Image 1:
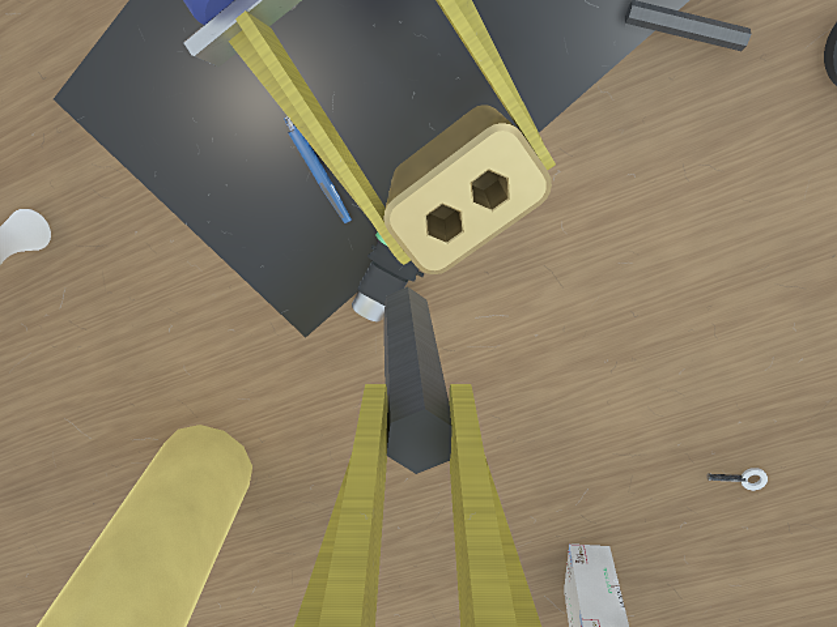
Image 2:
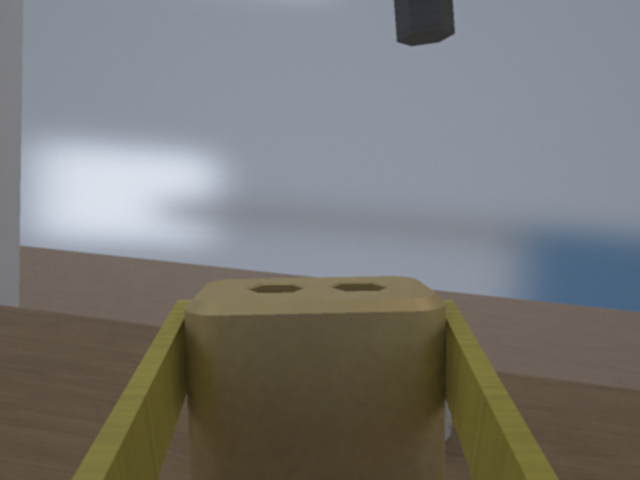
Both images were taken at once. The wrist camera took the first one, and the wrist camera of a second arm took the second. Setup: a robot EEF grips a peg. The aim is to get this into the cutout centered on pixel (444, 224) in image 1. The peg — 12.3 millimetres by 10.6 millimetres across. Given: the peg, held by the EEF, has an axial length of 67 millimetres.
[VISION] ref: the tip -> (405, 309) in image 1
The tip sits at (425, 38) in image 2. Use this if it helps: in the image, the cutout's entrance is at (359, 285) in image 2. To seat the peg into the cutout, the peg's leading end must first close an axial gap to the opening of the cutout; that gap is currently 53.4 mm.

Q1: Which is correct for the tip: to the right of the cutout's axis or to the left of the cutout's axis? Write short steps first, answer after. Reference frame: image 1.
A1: Tip at (405, 309), cutout at (444, 224)
Gap along the axis ≈ 53.4 mm
Pushed straight in, it lands at (409, 250)
Its miss has a component of 35.5 px to the left
Scale that way ≈ 3.03 px/mm
Offset = 35.5 / 3.03 = 11.7 mm
Answer: left
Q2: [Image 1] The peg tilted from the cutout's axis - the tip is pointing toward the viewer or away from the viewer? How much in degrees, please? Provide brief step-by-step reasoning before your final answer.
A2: Tip at (405, 309)
50 mm back along its center line: (415, 396)
If it were straight, that would be at (398, 406)
The difference has a component of 9.4 px toward the viewer
At about 4.65 px/mm, that's 9.4 / 4.65 = 2.0 mm
Its tail end leans asin(2.0 / 50) = 2° that way, so its tip points away from the viewer
Answer: 2° away
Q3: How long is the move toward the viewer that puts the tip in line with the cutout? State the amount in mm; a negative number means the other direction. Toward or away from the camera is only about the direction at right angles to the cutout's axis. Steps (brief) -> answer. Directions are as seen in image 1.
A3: Image 1: tip at (405, 309), cutout at (444, 224)
Image 2: tip at (425, 38), cutout at (359, 285)
Let g be the gap along the axis, d the offset away from image 1's camera, and s the offset to the right in image 1
s ≈ -11.7 mm
In image 1 it looks 20.5 mm out along the axis: 0.25 g + 0.96 d + 0.1 s = 20.5
In image 2 it looks 52.9 mm out along the axis: 0.98 g + 0.16 d + 0.09 s = 52.9
Solving: g = 53.6 mm, d = 8.6 mm
Answer: 8.6
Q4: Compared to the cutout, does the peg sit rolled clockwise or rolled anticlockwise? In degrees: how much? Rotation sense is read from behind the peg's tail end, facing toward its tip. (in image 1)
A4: 14° clockwise
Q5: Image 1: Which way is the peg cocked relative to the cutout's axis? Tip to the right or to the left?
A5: left
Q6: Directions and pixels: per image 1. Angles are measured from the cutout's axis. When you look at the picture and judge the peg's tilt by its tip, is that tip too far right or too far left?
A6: The tip is too far left.
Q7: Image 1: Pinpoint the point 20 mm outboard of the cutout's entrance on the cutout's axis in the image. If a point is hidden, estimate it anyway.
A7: (446, 240)
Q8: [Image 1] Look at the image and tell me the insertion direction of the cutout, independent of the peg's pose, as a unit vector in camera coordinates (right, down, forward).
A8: [0.02, -0.36, 0.93]
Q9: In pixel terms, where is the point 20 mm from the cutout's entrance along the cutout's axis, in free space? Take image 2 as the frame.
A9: (358, 195)
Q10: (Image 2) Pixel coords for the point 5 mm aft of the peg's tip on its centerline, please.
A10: (423, 14)
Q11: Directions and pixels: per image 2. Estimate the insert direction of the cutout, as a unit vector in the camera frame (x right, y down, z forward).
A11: [0.01, 1.00, 0.08]
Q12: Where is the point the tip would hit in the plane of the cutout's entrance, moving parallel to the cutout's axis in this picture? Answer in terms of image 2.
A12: (424, 284)
